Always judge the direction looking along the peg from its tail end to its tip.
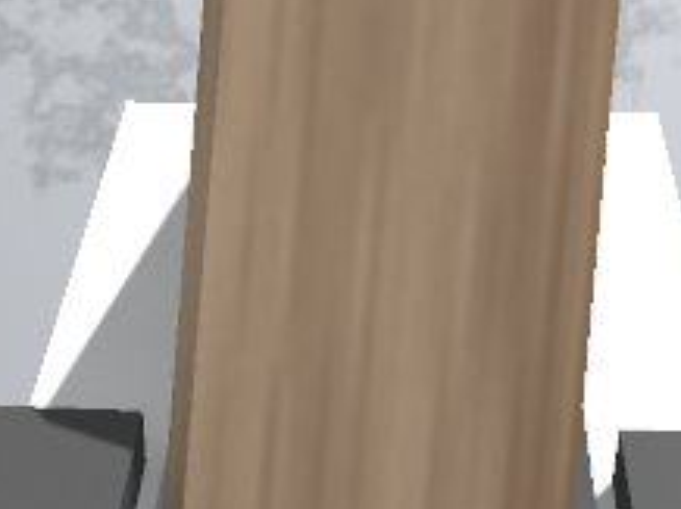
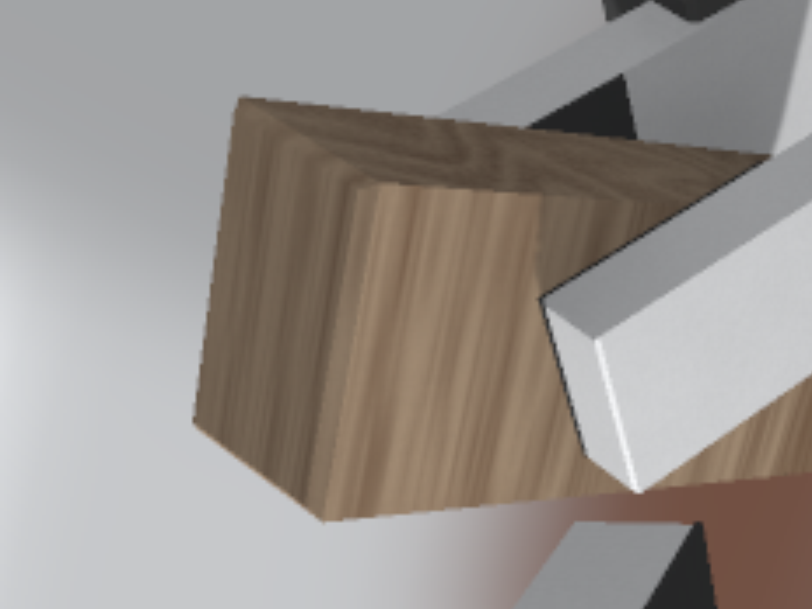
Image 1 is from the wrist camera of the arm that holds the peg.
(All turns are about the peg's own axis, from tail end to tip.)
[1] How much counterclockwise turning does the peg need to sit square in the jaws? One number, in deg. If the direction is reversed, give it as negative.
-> +3
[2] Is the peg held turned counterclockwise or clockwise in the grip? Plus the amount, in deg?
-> 3° clockwise
